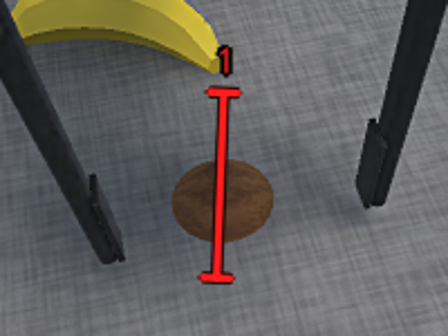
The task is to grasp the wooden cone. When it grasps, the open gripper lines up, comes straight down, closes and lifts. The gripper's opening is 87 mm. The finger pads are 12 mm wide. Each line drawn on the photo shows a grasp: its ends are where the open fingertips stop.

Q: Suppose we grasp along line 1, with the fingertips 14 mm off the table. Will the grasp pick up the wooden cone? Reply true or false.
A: false
